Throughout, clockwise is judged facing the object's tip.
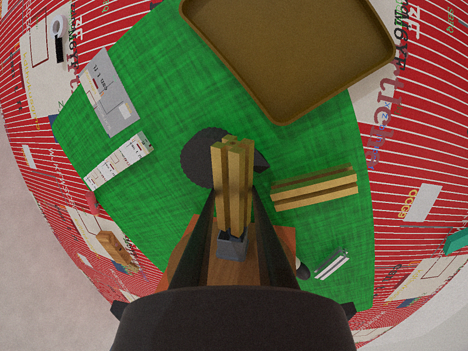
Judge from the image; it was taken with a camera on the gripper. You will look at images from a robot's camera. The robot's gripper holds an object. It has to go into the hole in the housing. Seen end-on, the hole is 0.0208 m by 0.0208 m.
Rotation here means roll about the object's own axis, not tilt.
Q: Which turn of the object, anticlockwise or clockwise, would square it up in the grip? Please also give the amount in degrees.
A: clockwise, 30°
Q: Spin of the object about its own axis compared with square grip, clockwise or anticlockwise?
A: anticlockwise
